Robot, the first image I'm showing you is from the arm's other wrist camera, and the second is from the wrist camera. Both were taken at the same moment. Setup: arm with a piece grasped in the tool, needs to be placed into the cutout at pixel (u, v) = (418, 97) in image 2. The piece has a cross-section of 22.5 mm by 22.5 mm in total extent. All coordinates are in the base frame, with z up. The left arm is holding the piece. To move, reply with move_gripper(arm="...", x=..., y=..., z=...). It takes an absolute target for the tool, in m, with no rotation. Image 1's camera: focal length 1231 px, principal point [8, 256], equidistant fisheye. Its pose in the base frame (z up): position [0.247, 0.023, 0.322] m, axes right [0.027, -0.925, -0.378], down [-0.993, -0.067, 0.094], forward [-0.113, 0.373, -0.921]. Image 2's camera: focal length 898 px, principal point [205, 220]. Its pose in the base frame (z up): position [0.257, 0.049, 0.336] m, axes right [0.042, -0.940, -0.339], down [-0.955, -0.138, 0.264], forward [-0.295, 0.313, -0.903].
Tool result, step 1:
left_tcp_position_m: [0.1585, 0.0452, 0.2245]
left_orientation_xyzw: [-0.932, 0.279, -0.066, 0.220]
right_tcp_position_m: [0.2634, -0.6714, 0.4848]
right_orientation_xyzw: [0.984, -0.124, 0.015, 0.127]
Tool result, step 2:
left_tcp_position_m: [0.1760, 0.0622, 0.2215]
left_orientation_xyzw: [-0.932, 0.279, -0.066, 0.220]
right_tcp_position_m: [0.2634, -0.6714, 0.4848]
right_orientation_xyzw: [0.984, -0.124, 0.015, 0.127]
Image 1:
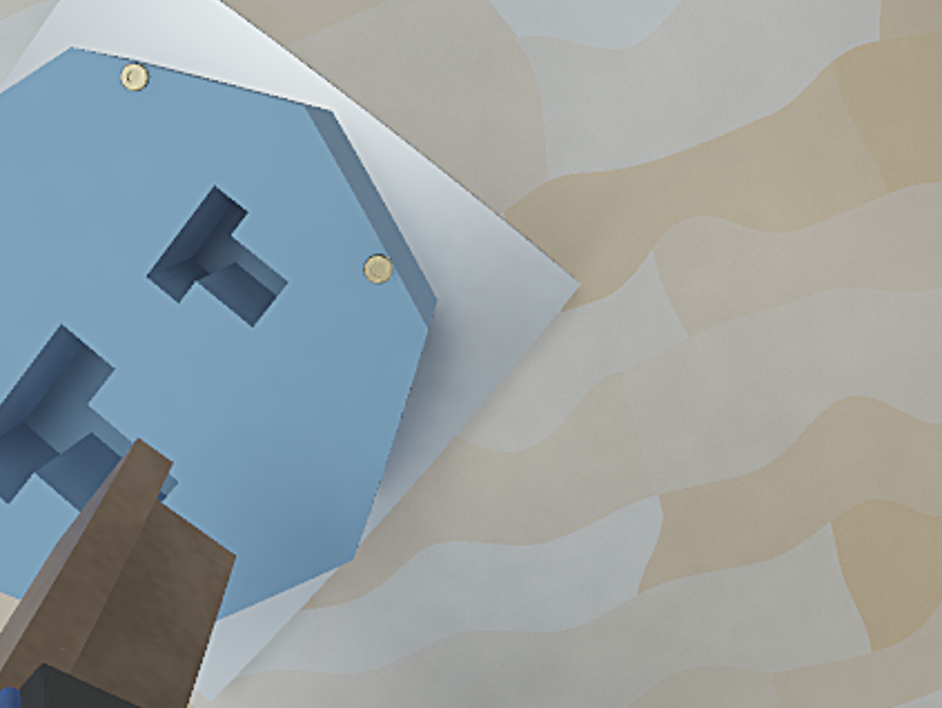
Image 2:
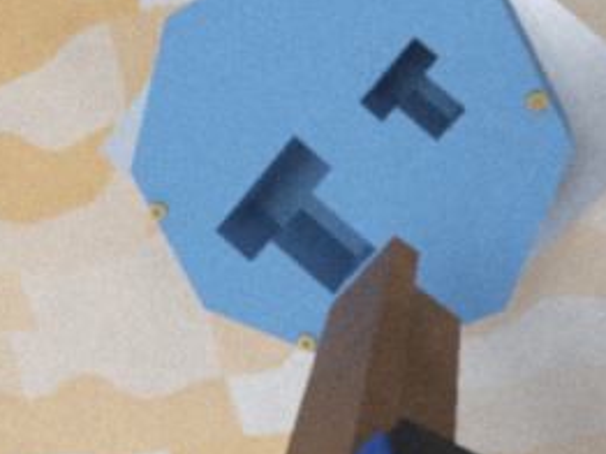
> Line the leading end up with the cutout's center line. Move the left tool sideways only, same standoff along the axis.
move_gripper(arm="left", x=0.2057, y=0.0735, z=0.2215)
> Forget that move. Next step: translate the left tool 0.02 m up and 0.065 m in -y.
move_gripper(arm="left", x=0.1760, y=-0.0028, z=0.2415)
